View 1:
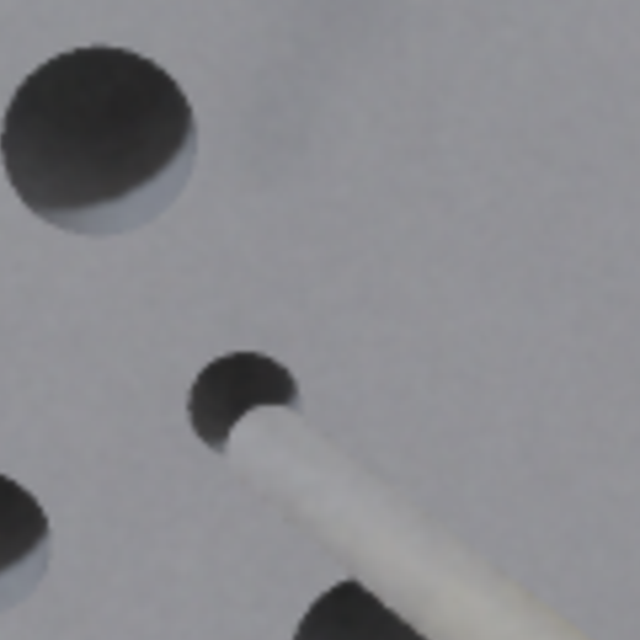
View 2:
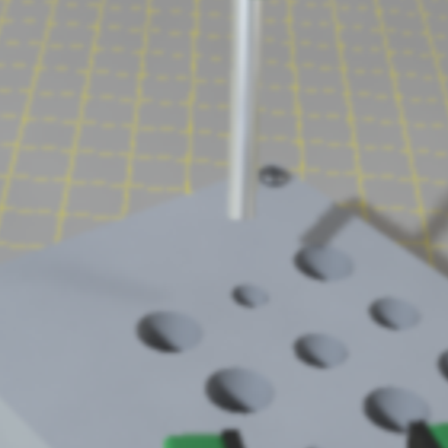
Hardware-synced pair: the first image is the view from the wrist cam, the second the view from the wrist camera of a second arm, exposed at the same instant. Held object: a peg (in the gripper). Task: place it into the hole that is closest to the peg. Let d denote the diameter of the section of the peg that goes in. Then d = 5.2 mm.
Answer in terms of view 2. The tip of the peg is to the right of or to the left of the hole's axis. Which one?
Left

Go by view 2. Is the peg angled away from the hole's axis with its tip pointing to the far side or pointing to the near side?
Near side

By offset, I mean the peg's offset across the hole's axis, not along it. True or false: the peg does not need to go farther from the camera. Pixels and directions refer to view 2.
False

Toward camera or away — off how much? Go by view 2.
0.9 mm toward the camera.

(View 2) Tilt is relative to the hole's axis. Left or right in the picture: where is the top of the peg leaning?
Left

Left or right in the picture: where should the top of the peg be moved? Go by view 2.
Right
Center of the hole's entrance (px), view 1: [244, 405]
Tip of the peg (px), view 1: [267, 446]
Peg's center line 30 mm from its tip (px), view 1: [502, 636]
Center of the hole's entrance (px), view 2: [250, 295]
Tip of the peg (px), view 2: [241, 216]
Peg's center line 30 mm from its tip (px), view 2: [246, 54]
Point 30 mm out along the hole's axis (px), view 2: [268, 162]
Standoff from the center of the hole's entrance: 18.4 mm
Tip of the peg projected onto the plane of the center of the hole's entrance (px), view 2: [231, 296]
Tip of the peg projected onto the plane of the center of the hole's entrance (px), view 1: [247, 351]

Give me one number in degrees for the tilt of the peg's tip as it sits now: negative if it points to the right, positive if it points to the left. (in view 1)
+19°

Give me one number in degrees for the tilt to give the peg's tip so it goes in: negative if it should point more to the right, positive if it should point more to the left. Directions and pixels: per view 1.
-19°

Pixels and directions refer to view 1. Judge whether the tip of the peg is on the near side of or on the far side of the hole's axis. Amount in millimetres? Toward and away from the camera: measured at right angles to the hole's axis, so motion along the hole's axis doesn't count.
Near side, 3.5 mm

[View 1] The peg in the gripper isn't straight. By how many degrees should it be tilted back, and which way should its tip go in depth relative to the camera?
5°, tip away from the camera
